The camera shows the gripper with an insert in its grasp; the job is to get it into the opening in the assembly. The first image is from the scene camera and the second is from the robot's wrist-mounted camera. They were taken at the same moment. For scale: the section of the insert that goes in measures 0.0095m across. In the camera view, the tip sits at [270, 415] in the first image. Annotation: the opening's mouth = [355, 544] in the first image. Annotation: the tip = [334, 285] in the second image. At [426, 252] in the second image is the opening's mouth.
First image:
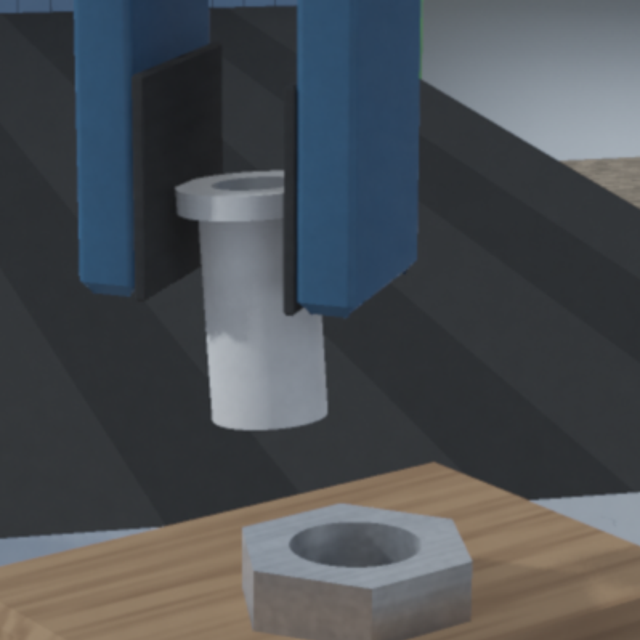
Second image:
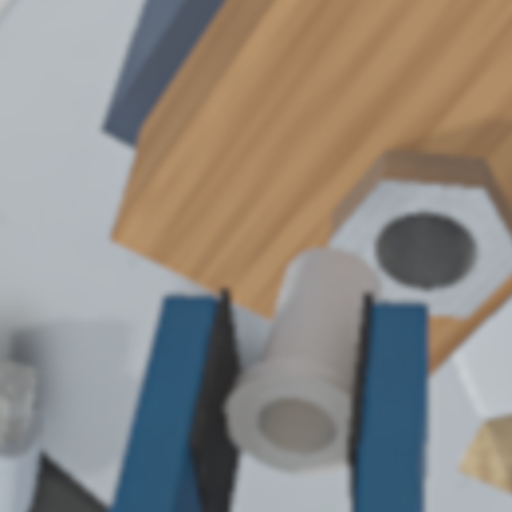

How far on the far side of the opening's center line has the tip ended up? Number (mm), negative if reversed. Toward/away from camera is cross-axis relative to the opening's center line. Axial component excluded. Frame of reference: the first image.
6.0
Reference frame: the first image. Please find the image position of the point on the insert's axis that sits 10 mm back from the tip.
[262, 297]
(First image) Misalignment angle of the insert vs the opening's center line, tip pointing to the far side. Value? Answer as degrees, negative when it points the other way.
-4
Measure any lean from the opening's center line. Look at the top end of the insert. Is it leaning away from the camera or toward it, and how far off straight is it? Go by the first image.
Away from the camera, 4 degrees
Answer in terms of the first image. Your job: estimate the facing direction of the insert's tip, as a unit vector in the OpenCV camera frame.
[0.04, 0.97, 0.23]
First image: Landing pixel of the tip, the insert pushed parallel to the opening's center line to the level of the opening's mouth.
[270, 519]
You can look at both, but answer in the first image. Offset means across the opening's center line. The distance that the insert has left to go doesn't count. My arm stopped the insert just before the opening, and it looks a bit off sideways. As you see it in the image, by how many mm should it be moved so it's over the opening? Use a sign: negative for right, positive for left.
-7.1 mm
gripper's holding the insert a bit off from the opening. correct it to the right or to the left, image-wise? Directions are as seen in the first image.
to the right
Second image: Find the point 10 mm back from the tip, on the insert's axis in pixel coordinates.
[316, 353]
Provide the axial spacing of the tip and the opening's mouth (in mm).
9.2 mm
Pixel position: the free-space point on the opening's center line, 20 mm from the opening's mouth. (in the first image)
[357, 309]
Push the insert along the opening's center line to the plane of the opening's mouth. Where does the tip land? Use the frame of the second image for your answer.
[342, 224]
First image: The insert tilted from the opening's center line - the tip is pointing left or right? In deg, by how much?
right, 4°
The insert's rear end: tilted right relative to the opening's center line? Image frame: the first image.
no
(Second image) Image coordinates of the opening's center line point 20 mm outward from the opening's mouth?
[417, 390]
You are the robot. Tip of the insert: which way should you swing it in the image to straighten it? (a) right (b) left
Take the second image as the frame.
b
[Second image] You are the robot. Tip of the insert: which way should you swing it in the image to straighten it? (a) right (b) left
b
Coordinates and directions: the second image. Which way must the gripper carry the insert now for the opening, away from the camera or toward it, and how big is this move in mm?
Away from the camera, 2.5 mm.
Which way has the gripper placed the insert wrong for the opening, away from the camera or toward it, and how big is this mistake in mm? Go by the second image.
Toward the camera, 2.5 mm.
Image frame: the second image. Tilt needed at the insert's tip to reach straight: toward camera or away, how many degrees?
Toward, 2°
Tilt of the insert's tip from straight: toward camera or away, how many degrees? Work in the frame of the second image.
Away, 2°
